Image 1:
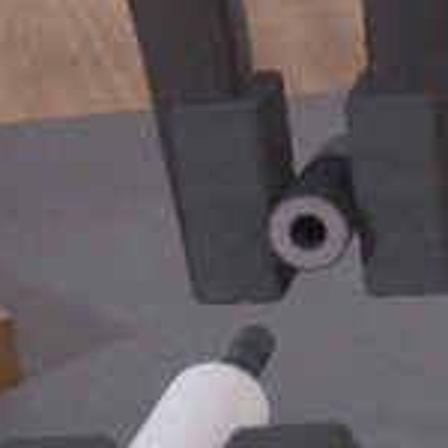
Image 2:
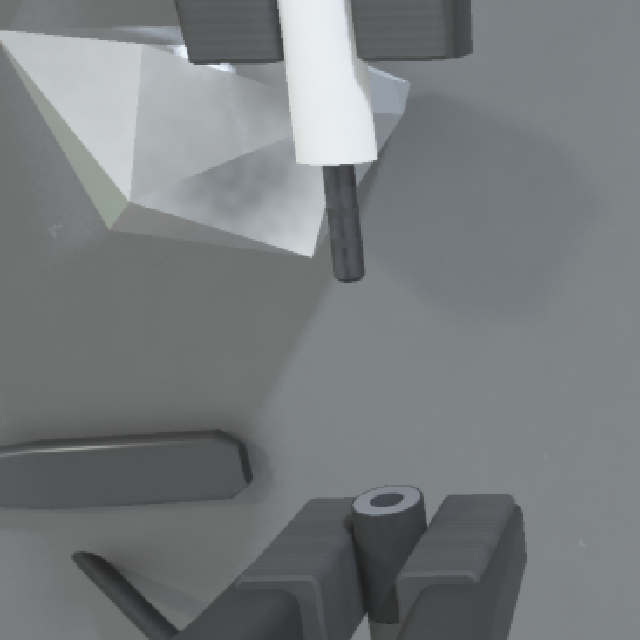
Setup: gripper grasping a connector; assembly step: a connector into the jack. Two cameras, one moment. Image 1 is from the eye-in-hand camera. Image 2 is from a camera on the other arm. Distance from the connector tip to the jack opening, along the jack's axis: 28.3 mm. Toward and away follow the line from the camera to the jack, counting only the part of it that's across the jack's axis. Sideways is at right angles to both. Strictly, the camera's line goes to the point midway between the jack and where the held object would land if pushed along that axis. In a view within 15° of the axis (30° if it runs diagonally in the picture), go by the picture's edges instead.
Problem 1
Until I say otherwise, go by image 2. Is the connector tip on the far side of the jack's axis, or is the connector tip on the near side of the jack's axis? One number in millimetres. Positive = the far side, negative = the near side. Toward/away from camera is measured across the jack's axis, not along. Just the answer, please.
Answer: +1.4
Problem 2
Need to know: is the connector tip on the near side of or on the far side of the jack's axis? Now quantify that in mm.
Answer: far side, 1.4 mm
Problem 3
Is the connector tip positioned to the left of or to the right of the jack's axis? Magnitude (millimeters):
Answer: left, 0.6 mm
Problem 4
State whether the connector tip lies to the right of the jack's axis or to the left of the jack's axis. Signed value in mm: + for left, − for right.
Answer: +0.6
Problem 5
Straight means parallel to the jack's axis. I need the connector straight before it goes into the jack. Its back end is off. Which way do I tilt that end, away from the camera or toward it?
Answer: Toward the camera.
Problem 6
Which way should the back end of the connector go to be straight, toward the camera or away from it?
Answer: Toward the camera, by 2°.
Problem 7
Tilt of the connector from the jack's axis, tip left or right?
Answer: left
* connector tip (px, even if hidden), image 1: (257, 340)
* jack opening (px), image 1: (307, 232)
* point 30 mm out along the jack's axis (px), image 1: (239, 336)
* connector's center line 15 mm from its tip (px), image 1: (213, 414)
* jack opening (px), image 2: (387, 500)
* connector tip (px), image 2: (350, 279)
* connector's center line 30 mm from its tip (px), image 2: (321, 13)
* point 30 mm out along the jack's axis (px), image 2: (354, 268)
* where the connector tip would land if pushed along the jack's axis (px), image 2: (381, 496)
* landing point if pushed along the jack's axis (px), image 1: (318, 242)
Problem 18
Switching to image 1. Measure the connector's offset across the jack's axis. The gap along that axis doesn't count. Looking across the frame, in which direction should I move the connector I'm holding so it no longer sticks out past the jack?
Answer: To the left.
